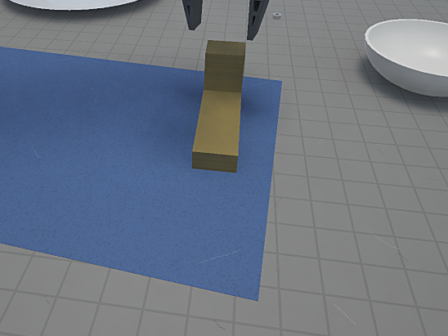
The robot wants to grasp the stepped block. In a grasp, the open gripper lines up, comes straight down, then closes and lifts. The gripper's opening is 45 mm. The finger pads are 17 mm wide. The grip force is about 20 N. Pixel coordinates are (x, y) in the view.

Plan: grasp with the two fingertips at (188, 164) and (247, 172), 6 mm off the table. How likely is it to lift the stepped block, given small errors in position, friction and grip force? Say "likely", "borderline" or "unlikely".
likely
